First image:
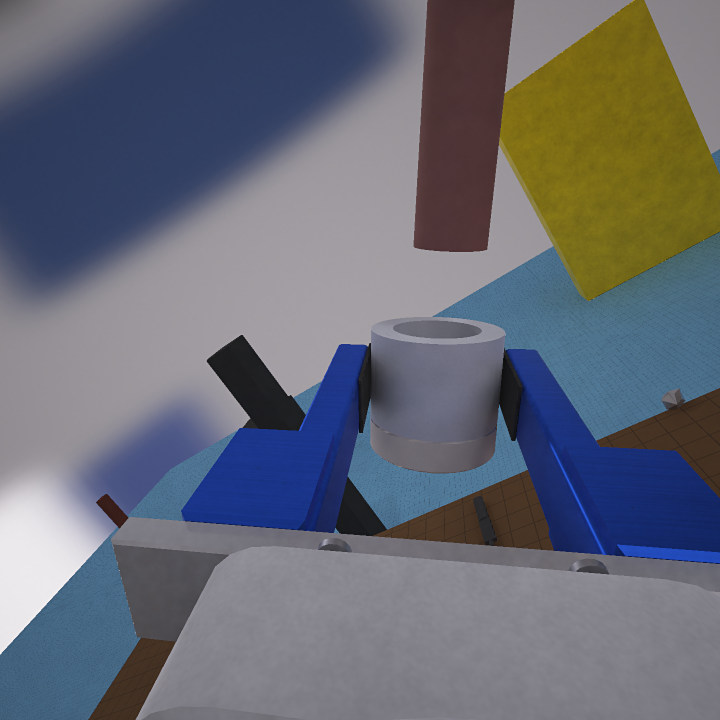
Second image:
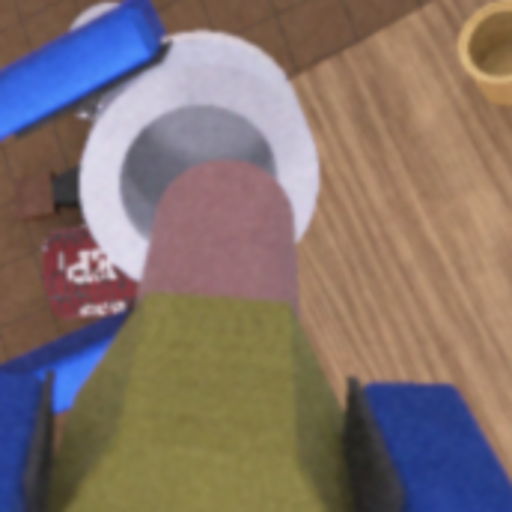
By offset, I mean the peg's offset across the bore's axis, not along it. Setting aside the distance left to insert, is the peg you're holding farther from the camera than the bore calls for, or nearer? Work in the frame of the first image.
Farther
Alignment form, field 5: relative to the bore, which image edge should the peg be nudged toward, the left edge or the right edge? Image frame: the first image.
Left edge
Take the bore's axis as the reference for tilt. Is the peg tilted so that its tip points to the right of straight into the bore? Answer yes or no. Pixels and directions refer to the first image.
no
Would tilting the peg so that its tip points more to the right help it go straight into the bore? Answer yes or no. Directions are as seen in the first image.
yes
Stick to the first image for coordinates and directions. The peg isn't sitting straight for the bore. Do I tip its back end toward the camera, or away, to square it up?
Away
